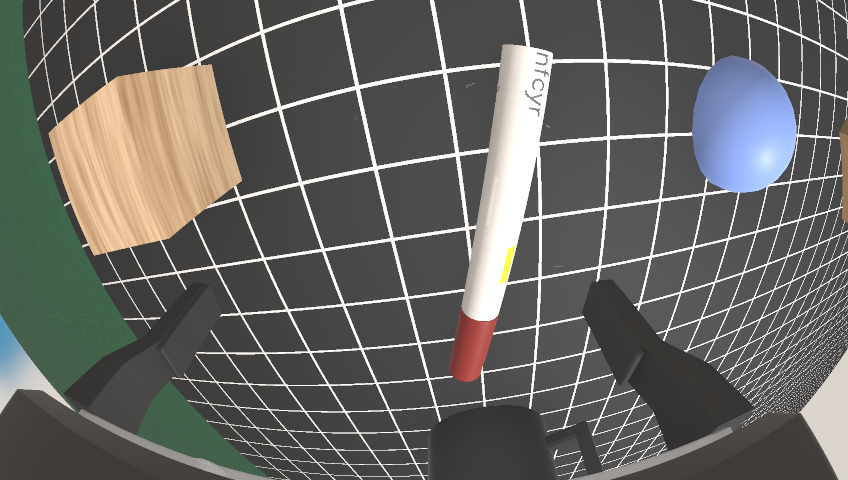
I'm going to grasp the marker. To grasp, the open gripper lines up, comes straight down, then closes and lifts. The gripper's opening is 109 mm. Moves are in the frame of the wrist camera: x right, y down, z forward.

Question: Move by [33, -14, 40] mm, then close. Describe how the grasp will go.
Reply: It's held firmly, and lifts cleanly.

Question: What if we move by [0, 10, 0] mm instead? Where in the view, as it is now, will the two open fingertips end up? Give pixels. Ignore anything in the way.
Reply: [219, 328] and [583, 329]

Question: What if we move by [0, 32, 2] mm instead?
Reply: [232, 391] and [572, 396]
